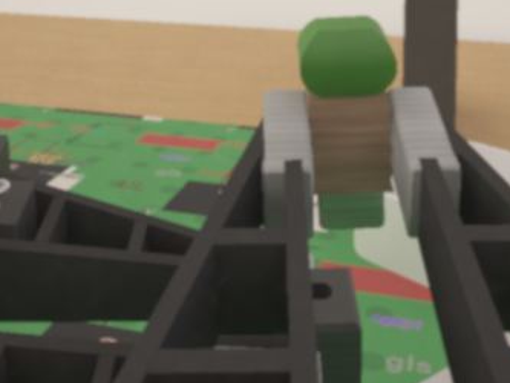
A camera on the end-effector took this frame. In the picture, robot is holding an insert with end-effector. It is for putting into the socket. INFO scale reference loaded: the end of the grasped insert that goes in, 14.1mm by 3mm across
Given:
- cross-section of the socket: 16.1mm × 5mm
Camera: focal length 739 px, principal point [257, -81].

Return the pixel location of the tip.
[351, 225]
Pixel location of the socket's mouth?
[296, 291]
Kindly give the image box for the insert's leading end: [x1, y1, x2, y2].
[320, 220, 383, 230]
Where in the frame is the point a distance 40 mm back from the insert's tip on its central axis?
[344, 44]
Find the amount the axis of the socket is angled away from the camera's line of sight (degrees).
46°
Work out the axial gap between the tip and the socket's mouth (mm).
20.2 mm
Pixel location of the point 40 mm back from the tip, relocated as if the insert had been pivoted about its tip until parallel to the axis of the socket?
[353, 54]
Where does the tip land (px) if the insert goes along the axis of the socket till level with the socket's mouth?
[351, 302]
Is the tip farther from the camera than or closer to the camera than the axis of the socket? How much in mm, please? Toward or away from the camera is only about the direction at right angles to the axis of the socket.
Closer, 2.3 mm
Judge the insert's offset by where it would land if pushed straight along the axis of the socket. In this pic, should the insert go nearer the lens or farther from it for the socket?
Farther
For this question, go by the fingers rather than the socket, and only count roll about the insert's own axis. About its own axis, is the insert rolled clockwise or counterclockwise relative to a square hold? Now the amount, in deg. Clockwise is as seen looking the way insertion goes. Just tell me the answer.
0°
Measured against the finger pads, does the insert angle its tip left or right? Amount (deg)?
Right, 2°
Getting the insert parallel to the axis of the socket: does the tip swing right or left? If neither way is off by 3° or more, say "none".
none
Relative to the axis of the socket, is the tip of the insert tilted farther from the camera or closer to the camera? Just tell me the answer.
Closer
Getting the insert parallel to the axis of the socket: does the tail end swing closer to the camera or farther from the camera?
Closer
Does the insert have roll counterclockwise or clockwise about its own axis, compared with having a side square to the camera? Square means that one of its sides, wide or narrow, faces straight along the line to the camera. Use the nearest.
Counterclockwise
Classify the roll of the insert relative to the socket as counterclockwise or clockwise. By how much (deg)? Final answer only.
Clockwise, 2°
